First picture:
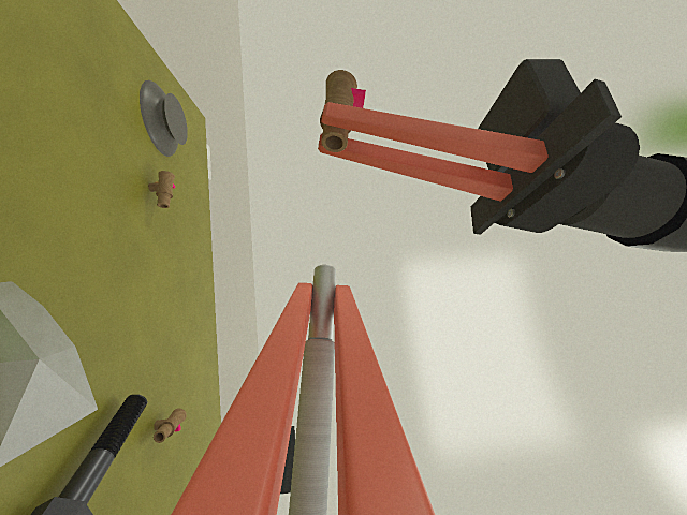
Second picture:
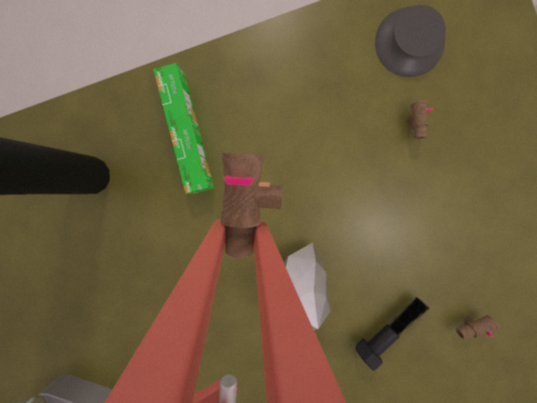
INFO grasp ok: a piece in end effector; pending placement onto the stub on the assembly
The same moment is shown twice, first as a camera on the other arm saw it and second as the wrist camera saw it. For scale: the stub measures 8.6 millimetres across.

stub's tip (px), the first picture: (325, 268)
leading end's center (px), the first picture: (334, 143)
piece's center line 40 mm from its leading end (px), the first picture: (340, 90)
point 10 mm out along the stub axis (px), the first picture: (326, 246)
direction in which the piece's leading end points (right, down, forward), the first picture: [-0.08, 0.90, -0.43]
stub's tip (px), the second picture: (228, 380)
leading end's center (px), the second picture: (239, 251)
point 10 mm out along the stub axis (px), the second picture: (229, 363)
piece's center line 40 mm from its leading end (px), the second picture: (242, 164)
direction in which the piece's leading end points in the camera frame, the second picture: [-0.06, 0.98, 0.20]
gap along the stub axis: 69.8 mm
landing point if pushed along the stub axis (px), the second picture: (231, 381)
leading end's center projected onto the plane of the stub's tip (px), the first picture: (325, 270)
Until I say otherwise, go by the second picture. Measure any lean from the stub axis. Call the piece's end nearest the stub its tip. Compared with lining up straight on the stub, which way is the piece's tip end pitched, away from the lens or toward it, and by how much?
Away from the lens, 2.0°
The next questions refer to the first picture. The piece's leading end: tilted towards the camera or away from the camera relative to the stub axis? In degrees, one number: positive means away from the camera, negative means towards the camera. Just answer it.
1.0
